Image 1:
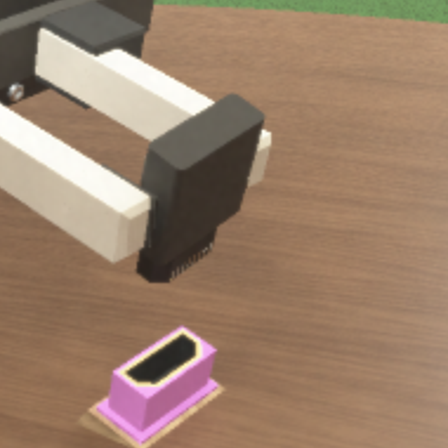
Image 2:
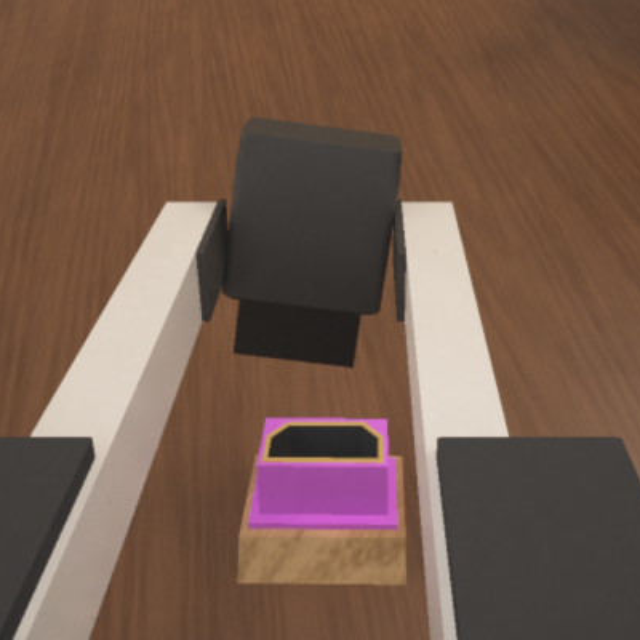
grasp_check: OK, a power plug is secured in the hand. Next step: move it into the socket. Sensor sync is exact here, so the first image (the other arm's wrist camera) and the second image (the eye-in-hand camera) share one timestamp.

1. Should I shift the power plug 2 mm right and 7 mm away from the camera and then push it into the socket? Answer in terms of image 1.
Not yet. That move goes the wrong way. Swing the power plug's back end 10° away from the camera, pivoting on its tip. Shift the power plug 2 mm right and 7 mm toward the camera. Then slide it straight in.
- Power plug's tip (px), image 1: [178, 258]
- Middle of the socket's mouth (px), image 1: [165, 360]
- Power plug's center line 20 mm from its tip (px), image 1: [191, 202]
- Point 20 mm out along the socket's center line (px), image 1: [177, 302]
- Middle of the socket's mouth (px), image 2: [324, 441]
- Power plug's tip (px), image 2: [295, 349]
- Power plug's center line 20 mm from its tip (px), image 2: [308, 252]
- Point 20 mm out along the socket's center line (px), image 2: [322, 362]
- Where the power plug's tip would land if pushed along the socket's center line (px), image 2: [299, 464]
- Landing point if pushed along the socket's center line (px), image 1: [161, 341]
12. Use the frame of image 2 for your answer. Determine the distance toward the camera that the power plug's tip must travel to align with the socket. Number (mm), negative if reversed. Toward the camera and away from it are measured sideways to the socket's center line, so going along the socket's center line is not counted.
-5
